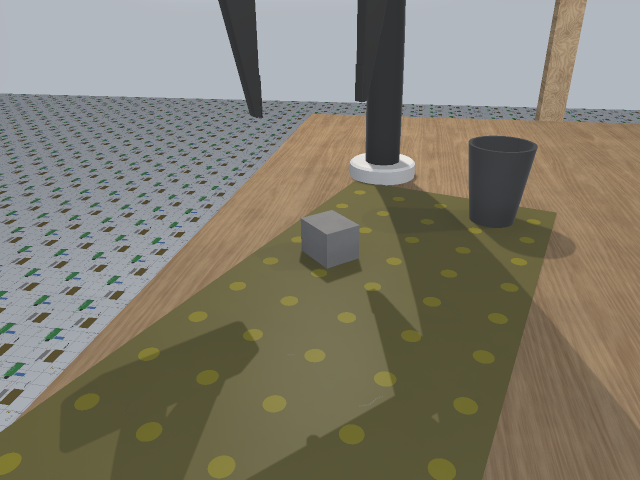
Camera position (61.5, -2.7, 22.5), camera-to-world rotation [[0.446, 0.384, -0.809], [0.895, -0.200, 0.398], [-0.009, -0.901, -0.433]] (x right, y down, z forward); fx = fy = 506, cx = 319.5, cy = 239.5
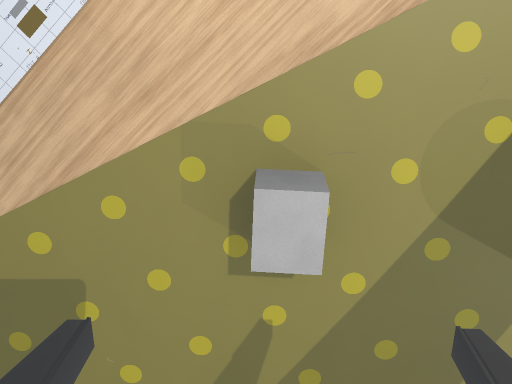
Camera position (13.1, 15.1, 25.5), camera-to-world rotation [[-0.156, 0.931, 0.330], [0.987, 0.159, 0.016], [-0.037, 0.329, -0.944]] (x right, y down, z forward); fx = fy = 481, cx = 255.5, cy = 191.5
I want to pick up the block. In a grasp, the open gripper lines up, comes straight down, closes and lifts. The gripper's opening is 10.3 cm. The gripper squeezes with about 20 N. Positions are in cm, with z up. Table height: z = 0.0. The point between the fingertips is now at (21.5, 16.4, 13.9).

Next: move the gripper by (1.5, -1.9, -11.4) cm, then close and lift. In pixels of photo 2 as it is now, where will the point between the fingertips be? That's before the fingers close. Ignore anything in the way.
(231, 219)

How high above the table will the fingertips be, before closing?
2.4 cm

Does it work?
Yes.

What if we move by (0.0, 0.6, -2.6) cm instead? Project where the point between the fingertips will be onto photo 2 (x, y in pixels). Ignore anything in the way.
(288, 292)

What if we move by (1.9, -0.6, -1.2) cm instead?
(242, 359)
